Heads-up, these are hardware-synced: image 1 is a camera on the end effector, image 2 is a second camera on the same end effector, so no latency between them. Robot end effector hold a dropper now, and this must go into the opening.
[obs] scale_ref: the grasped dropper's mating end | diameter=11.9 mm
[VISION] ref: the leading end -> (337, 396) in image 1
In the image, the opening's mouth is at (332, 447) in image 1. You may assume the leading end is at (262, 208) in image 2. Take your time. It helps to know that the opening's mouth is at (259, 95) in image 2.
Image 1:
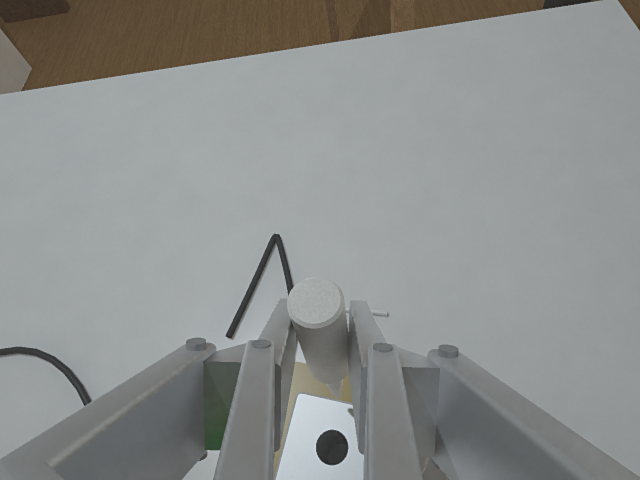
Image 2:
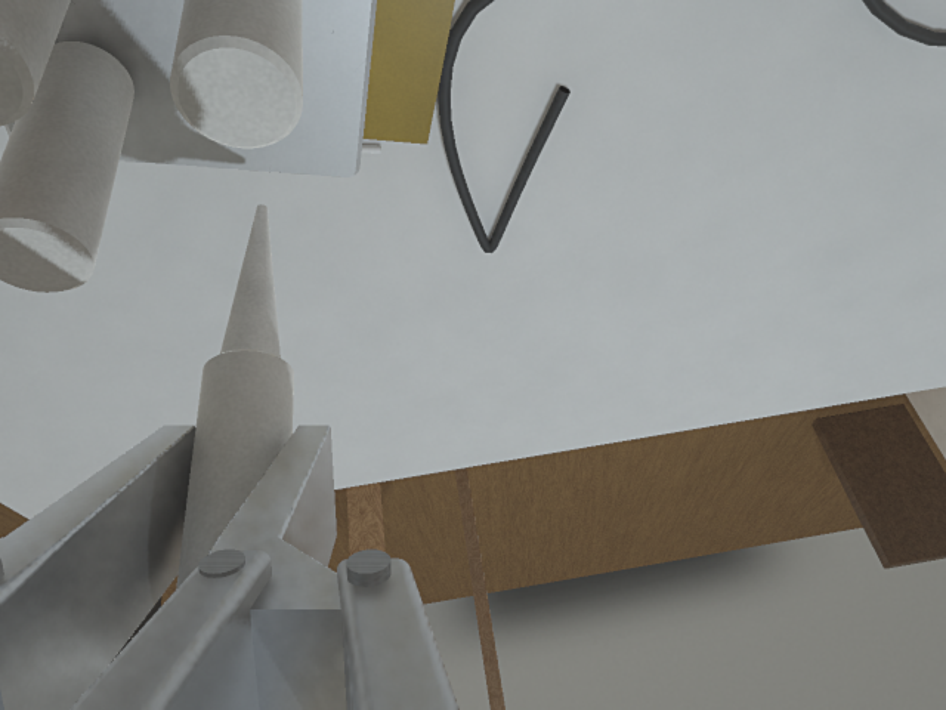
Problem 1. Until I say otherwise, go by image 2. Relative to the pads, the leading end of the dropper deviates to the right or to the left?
Left
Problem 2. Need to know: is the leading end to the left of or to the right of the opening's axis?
Right
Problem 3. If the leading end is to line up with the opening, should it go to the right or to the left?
Left
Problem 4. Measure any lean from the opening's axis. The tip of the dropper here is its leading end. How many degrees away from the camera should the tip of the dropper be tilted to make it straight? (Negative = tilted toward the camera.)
4°
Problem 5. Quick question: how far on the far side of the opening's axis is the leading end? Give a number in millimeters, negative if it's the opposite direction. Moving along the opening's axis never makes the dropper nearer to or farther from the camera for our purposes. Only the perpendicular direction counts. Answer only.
19.8
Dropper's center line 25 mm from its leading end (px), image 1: (333, 377)
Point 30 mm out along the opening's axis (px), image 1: (322, 436)
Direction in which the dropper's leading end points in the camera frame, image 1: [0.10, 0.58, 0.81]
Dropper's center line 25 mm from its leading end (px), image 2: (255, 297)
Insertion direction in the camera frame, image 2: [-0.15, -0.81, 0.57]
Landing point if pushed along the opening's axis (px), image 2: (263, 170)
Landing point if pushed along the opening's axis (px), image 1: (340, 402)
